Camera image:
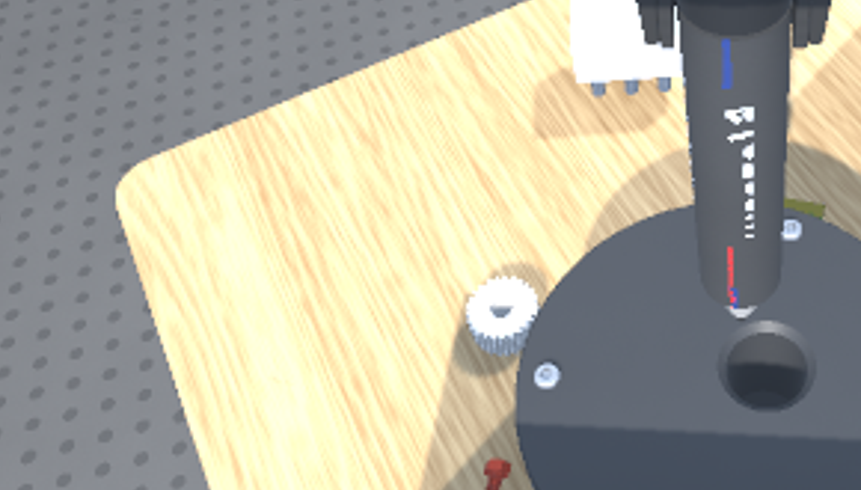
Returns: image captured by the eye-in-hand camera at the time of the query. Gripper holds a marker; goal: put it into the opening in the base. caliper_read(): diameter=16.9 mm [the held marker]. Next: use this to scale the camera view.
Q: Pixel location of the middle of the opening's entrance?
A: (766, 365)
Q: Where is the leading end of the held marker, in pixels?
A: (741, 318)
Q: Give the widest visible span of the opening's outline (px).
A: 82 px
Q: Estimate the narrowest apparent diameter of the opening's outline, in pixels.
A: 75 px
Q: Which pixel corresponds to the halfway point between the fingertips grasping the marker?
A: (733, 8)
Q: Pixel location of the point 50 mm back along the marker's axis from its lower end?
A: (739, 201)
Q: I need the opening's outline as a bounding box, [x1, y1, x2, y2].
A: [725, 328, 808, 403]
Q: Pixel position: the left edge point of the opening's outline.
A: (725, 363)
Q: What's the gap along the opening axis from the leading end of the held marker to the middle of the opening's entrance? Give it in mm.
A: 23 mm
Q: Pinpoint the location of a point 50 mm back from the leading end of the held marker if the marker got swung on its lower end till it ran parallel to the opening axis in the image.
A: (743, 185)
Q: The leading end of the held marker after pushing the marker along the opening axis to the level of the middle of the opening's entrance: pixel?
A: (741, 365)
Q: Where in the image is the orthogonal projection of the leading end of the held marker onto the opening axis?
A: (769, 317)
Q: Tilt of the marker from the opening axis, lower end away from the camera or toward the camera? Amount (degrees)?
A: away, 4 degrees
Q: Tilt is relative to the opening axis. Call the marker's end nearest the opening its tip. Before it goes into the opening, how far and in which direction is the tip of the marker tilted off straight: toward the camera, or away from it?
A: 4° away from the camera
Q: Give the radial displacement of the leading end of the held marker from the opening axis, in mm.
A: 6 mm
